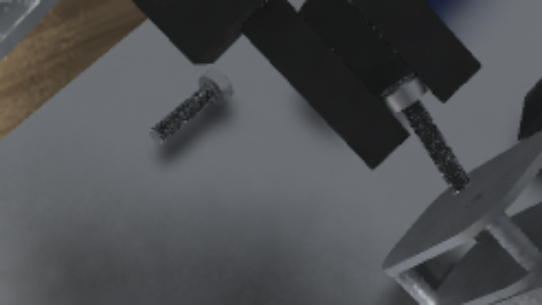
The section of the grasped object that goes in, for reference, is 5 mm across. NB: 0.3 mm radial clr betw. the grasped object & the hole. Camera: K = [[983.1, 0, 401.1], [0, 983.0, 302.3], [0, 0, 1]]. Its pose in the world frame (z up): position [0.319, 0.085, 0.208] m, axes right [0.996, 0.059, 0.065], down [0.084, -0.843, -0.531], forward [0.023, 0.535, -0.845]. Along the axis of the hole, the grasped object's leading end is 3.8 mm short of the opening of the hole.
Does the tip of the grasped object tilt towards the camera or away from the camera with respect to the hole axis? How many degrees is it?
away, 5 deg
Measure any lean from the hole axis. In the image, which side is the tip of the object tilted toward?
Left
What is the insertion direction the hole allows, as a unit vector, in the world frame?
[0.74, -0.43, -0.51]
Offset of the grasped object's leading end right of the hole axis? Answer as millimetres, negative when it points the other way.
0
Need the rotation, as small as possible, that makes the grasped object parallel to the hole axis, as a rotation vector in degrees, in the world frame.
[-2, -10, 5]
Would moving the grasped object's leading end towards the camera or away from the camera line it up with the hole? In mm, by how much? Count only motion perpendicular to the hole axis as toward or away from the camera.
Can't tell exactly from this view: somewhere between 5 mm towards and 6 mm away. A closer look or another angle would help.
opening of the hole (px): (474, 200)
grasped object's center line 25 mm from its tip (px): (401, 90)
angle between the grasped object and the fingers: 11 deg
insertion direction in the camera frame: [0.68, 0.70, 0.22]
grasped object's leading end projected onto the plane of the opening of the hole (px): (473, 200)
